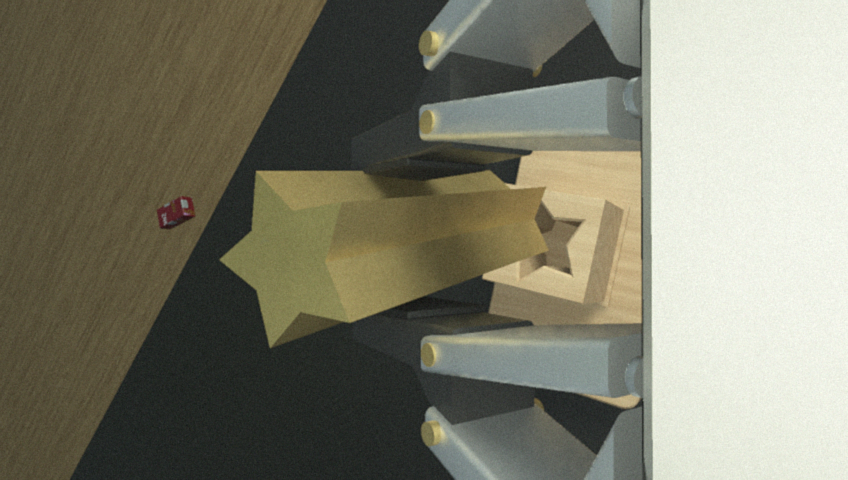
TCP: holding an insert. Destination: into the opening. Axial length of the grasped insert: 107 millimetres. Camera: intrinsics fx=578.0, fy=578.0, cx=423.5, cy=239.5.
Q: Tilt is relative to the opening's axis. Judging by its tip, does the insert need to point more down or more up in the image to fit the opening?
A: down
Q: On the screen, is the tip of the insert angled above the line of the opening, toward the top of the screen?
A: Yes
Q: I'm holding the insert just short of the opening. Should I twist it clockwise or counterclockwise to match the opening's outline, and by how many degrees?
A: Clockwise, 11 degrees.
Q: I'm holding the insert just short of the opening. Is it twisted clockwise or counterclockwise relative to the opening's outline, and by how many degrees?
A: Counterclockwise, 11 degrees.
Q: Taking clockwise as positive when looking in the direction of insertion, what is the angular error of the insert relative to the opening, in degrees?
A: -11°
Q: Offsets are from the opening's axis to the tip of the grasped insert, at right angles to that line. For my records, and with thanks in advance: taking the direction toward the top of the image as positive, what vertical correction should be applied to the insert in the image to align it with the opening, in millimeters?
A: -5.1 mm
